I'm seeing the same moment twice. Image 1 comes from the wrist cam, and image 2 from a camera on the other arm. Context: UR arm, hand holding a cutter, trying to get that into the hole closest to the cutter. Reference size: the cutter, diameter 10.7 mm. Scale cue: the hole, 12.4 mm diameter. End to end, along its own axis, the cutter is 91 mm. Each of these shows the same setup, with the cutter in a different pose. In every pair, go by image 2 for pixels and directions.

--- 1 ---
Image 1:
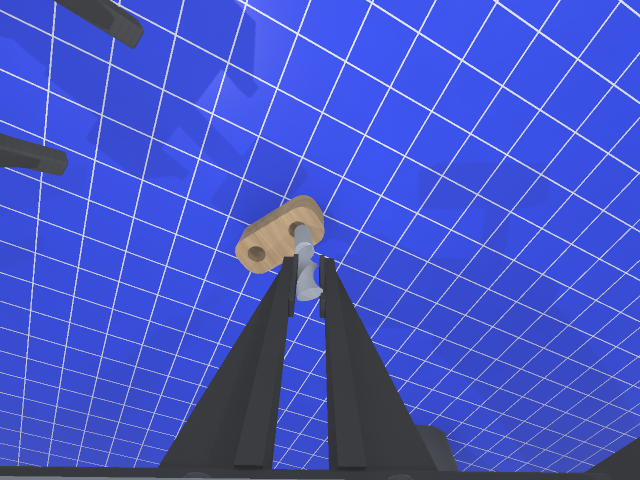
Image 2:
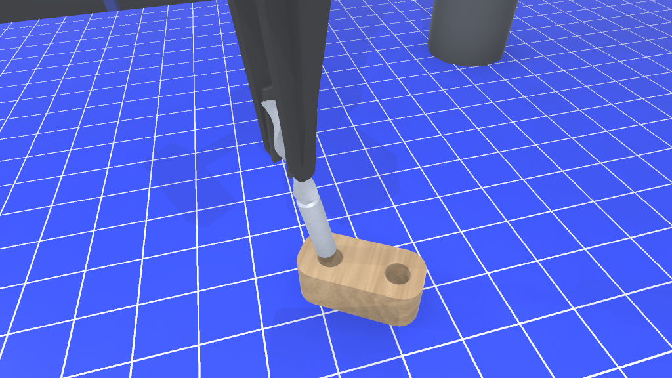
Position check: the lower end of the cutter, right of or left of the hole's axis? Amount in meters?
0.002 m left
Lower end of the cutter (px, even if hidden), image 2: (326, 250)
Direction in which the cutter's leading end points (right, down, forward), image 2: [0.19, 0.68, 0.71]

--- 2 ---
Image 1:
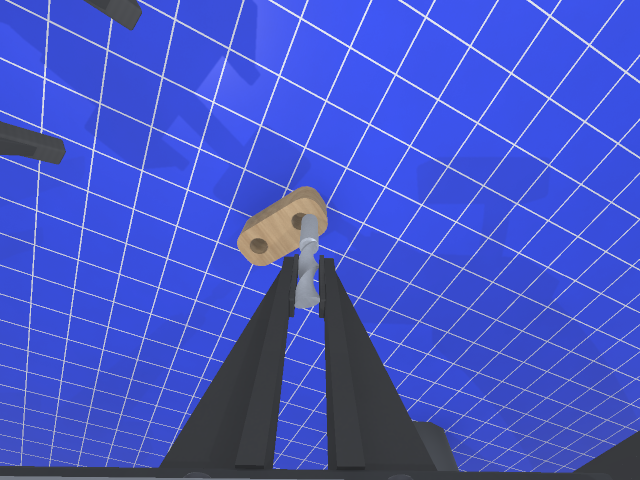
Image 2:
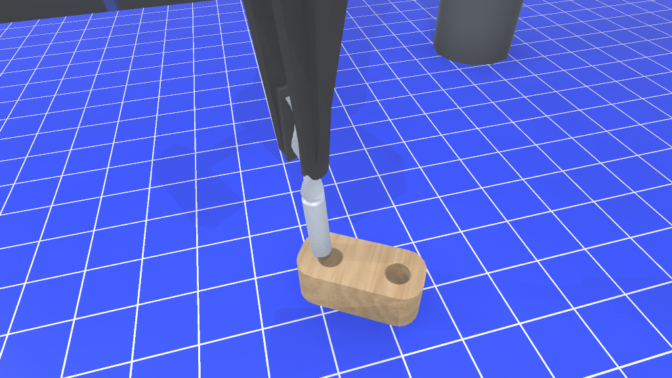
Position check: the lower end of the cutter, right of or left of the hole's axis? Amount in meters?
0.004 m left
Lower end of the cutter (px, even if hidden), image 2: (321, 250)
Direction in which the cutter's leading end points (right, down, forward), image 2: [0.07, 0.70, 0.71]

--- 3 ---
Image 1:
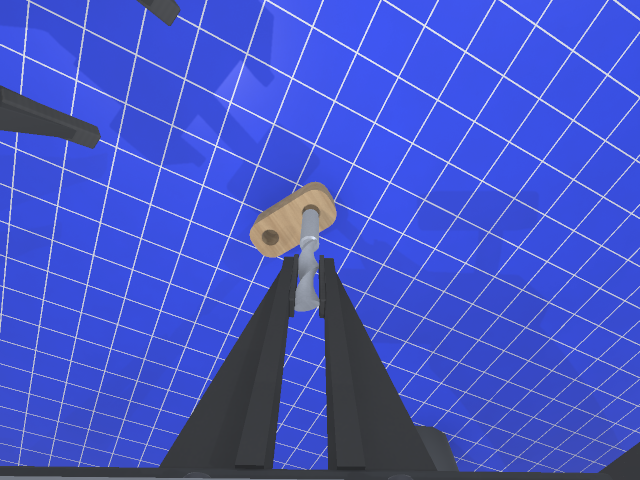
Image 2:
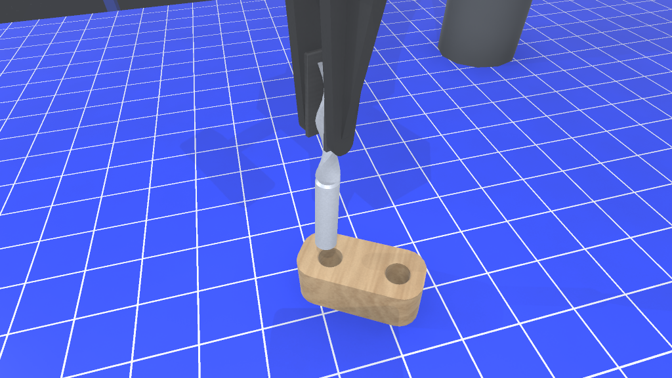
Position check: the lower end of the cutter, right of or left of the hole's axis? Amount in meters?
0.002 m left
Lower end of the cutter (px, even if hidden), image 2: (325, 243)
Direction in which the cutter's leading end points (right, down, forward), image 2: [-0.04, 0.75, 0.66]

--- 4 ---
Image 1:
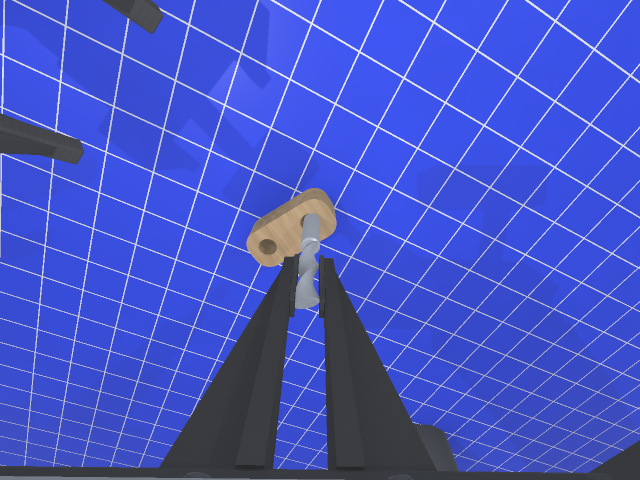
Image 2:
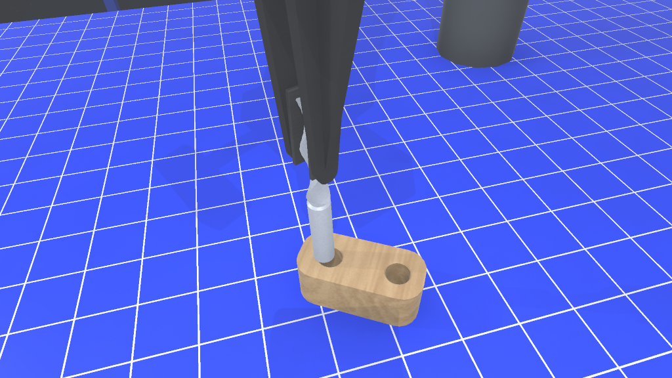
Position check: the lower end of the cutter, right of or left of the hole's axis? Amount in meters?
0.003 m left
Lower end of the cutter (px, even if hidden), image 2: (324, 255)
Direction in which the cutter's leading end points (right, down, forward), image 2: [0.04, 0.71, 0.71]

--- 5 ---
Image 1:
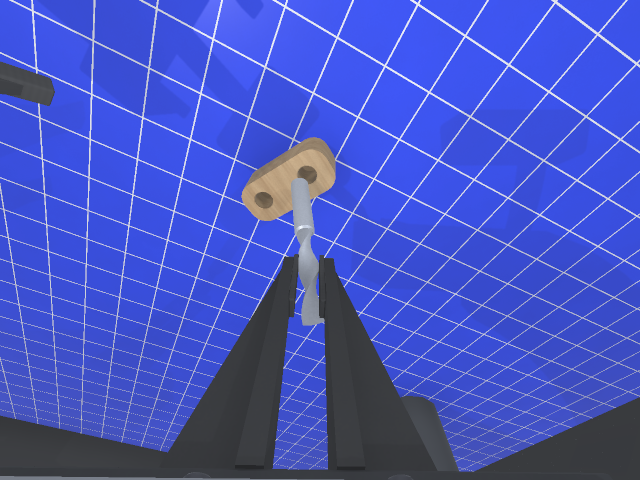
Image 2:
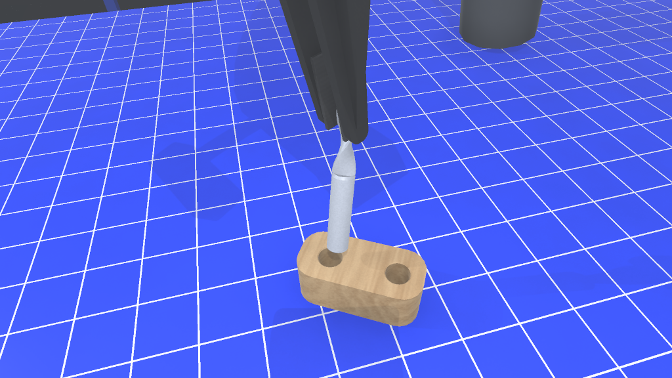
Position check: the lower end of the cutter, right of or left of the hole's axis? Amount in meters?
0.004 m right
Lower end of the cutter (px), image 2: (337, 248)
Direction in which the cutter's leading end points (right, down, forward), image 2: [-0.07, 0.89, 0.46]
